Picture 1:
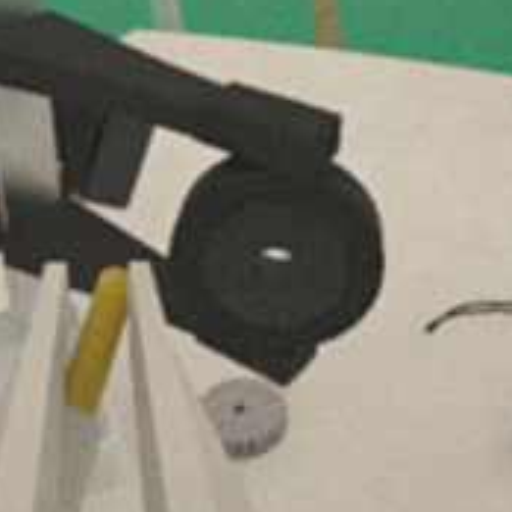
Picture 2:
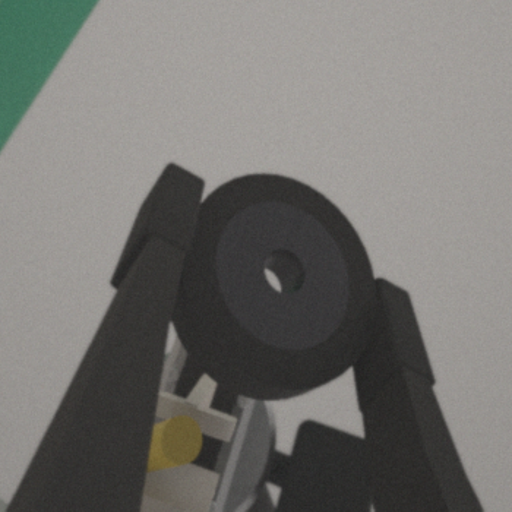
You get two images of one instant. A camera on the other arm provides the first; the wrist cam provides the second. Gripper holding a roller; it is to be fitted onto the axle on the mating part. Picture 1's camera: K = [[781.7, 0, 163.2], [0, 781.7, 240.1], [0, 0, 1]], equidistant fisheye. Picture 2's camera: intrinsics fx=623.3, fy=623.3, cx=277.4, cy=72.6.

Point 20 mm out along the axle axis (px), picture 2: [223, 427]
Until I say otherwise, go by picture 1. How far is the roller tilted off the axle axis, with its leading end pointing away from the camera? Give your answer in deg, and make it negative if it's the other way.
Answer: -1
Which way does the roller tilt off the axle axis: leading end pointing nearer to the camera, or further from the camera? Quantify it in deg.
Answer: Nearer, 1°
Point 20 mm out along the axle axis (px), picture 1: [135, 231]
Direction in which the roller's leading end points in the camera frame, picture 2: [-0.44, 0.57, 0.70]
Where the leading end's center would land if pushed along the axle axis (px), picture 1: [274, 273]
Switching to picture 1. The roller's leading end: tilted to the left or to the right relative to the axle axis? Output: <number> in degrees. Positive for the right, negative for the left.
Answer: -2
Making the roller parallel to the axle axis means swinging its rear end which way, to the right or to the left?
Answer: Left
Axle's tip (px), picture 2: [181, 439]
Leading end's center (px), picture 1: [275, 269]
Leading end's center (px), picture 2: [262, 288]
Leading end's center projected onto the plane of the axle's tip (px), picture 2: [259, 290]
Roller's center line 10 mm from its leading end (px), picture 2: [281, 273]
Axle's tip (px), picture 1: [118, 282]
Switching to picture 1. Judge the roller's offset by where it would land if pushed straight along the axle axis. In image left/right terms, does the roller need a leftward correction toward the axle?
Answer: Yes
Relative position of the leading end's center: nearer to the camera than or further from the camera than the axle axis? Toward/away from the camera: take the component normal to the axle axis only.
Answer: Nearer
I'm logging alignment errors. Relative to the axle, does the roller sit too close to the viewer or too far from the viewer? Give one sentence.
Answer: It sits too close to the viewer.
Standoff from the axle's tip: 1.2 mm
